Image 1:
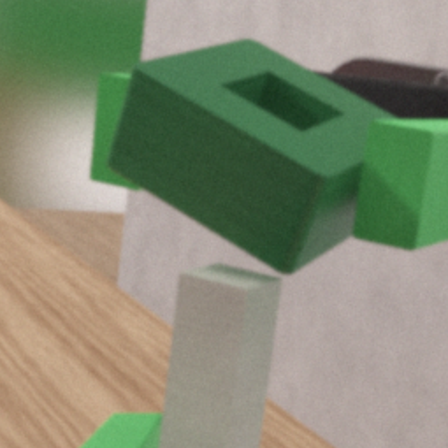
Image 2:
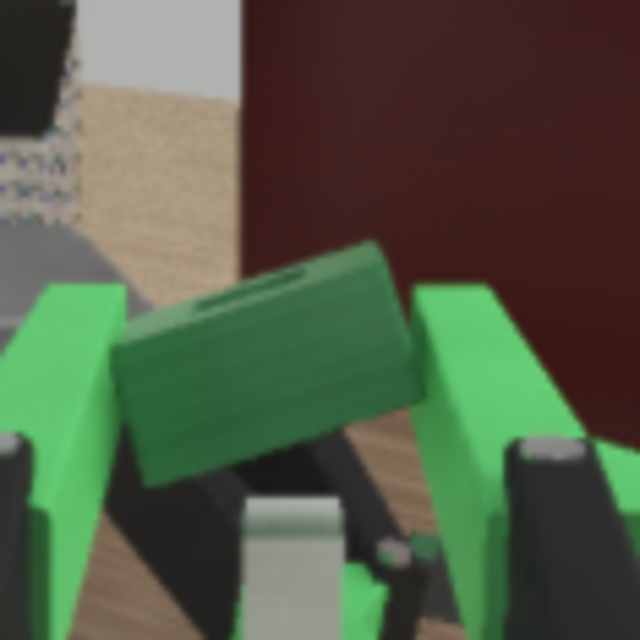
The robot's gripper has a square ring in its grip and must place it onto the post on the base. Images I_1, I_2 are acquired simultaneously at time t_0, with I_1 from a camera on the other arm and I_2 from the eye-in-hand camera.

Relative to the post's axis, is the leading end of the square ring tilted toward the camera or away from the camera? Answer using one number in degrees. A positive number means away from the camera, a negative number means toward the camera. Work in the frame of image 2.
-10.7
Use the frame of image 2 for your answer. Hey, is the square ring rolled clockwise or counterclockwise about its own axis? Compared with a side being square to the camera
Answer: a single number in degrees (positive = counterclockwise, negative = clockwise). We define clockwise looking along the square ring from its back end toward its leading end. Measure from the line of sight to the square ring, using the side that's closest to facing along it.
-3.9
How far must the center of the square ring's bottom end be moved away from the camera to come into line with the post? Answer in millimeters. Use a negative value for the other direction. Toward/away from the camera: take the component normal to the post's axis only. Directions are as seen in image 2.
1.3
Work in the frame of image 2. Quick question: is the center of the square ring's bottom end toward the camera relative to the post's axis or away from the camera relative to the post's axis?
Toward
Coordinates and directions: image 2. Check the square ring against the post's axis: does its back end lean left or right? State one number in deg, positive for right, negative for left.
-18.5
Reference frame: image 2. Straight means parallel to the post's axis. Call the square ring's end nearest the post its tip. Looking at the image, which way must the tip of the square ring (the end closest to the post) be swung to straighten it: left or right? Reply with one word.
left
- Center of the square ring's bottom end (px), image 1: [250, 193]
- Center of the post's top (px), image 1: [232, 275]
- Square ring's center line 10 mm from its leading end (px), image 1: [275, 126]
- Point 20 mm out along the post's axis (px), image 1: [251, 124]
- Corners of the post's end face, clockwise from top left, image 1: [179, 272], [217, 262], [282, 278], [247, 289]
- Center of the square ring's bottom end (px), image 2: [289, 419]
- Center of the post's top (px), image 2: [293, 517]
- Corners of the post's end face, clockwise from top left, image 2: [245, 496], [339, 497], [343, 538], [243, 537]
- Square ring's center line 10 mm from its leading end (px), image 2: [259, 325]
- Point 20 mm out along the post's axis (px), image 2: [295, 331]
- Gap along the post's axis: 11.1 mm
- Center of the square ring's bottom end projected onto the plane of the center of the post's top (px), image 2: [288, 522]
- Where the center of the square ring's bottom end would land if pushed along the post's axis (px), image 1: [239, 275]
